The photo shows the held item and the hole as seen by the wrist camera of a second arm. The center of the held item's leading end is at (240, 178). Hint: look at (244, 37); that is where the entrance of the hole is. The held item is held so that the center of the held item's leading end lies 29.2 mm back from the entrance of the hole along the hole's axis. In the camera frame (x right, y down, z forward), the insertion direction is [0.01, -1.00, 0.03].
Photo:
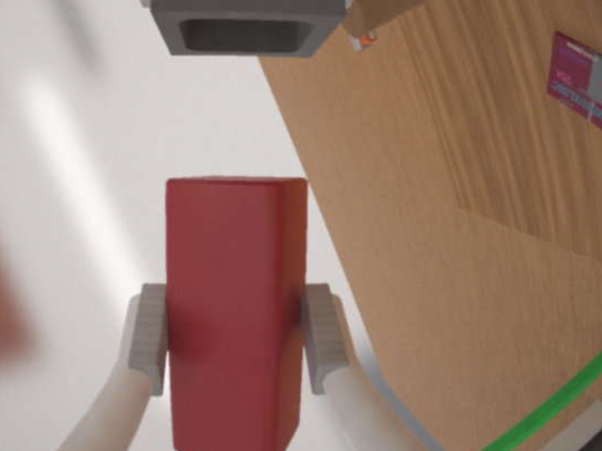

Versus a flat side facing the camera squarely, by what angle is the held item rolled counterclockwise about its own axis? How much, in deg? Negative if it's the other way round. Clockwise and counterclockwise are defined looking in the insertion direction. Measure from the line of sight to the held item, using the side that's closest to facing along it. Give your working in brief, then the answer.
Across its tip, its midline runs from (191, 176) to (294, 179)
Square to the camera, that would run from (185, 177) to (295, 178)
So it's rolled about 21° counterclockwise
So: 21
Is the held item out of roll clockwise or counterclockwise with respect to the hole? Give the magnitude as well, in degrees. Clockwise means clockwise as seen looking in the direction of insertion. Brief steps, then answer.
Across its tip, its midline runs from (191, 176) to (294, 179)
Matched to the hole, that would run from (185, 177) to (295, 178)
So it's rolled about 23° counterclockwise
So: Counterclockwise, 23 deg
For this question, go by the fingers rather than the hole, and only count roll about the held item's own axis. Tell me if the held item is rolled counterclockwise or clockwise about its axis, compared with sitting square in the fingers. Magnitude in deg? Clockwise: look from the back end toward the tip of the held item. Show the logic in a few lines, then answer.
Across its tip, its midline runs from (191, 176) to (294, 179)
Square in the fingers, that would run from (185, 177) to (295, 178)
So it's rolled about 23° counterclockwise
So: Counterclockwise, 23 deg
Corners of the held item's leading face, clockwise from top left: (164, 178), (213, 175), (306, 177), (277, 181)
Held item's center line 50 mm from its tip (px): (239, 396)
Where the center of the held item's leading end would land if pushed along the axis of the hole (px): (242, 40)
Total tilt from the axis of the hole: 0 deg
